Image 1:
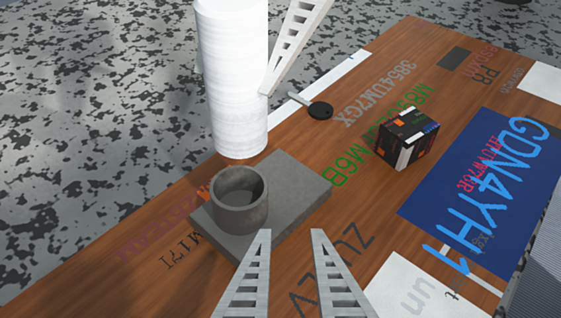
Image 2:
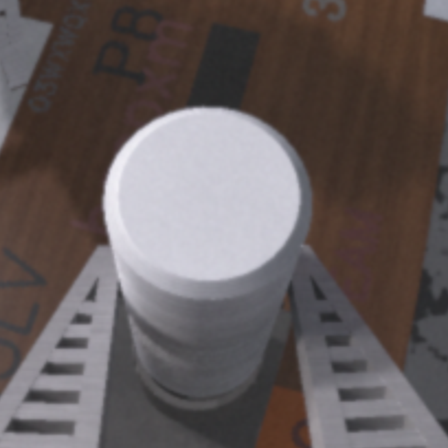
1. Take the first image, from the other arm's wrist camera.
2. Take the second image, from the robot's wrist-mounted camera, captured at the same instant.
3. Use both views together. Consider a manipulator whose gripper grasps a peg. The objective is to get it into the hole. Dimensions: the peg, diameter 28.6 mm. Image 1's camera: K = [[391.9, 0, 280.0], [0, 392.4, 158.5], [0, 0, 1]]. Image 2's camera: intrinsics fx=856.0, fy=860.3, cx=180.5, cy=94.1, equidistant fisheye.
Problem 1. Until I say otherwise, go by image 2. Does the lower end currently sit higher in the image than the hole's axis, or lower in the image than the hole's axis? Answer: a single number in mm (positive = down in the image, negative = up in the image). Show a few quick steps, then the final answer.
Lower end at (200,334), hole at (198,345)
Gap along the axis ≈ 31.3 mm
Pushed straight in, it lands at (198,364)
Its miss has a component of 19.3 px down in the image
Scale that way ≈ 3.82 px/mm
Offset = 19.3 / 3.82 = 5.1 mm
Answer: 5.1
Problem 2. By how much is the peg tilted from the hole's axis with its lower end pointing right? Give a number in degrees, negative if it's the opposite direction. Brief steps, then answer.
Lower end at (200,334)
50 mm back along its center line: (204,259)
If it were straight, that would be at (204,259)
The difference has a component of 0.0 px right
At about 6.11 px/mm, that's 0.0 / 6.11 = 0.0 mm
Its top leans asin(0.0 / 50) = 0° that way
Answer: 0
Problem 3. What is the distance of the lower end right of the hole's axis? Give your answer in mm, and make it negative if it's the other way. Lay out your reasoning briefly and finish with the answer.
Lower end at (200,334), hole at (198,345)
Gap along the axis ≈ 31.3 mm
Pushed straight in, it lands at (198,364)
Its miss has a component of 0.6 px left
Scale that way ≈ 3.95 px/mm
Offset = 0.6 / 3.95 = 0.2 mm
Answer: -0.2
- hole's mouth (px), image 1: (238,186)
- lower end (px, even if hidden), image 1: (240,141)
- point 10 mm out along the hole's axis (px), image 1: (237,174)
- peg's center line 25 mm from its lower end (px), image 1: (237,104)
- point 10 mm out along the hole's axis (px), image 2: (199,335)
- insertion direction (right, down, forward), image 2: [0.01, 0.50, 0.86]
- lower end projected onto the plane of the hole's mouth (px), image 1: (243,180)
